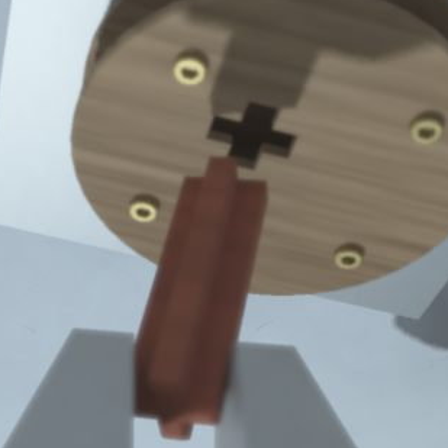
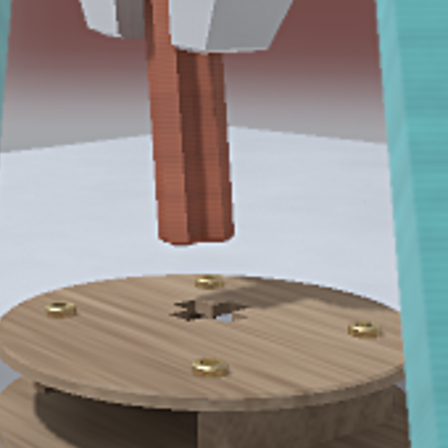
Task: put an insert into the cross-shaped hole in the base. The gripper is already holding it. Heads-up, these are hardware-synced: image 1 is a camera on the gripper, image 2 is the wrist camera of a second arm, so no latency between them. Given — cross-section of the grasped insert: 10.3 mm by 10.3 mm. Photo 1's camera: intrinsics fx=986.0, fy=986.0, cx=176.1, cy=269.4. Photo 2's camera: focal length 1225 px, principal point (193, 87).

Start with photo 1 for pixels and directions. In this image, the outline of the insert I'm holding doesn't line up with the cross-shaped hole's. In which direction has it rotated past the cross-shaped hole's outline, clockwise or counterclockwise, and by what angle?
Counterclockwise, 21.3°.

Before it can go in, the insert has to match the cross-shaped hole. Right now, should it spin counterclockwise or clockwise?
clockwise

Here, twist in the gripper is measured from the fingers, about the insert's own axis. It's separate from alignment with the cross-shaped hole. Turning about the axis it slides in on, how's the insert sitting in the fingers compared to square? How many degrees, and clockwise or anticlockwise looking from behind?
15.5 degrees anticlockwise

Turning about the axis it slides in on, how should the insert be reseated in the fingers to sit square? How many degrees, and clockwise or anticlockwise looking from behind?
15.5 degrees clockwise

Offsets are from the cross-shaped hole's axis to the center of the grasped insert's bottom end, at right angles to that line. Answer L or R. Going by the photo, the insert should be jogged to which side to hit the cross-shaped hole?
R

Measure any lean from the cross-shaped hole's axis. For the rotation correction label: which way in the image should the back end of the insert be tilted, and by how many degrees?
Right, 6.9°
